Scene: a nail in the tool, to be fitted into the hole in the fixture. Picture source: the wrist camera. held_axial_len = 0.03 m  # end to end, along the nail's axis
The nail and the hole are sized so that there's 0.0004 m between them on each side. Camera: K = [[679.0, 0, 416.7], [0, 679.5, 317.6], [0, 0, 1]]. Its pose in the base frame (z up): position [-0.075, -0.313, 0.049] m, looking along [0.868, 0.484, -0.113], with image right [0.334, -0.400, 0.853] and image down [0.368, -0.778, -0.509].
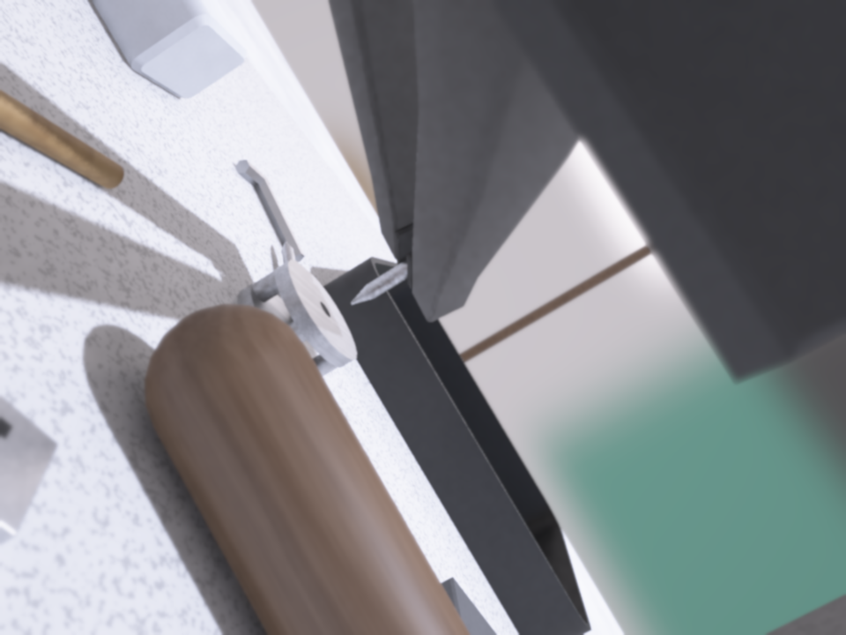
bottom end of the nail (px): (351, 303)
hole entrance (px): (325, 309)
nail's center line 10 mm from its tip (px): (388, 280)
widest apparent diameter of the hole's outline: 18 px
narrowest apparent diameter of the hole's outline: 4 px
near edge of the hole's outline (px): (323, 310)
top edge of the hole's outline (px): (320, 301)
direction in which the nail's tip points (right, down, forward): [-0.85, 0.53, 0.06]
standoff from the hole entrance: 6 mm
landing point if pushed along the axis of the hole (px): (328, 317)

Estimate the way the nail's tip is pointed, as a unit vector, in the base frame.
[-0.04, -0.04, -1.00]

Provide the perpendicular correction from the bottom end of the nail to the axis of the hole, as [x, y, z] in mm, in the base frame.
[0.5, 2.7, 0.0]

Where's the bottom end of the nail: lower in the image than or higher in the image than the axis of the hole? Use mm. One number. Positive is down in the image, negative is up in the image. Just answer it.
2

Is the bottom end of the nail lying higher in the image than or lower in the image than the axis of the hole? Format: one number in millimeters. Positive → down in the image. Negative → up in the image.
2

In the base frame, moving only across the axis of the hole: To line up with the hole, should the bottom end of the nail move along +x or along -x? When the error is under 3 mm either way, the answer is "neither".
neither

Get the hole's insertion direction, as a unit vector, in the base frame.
[0.00, 0.00, -1.00]
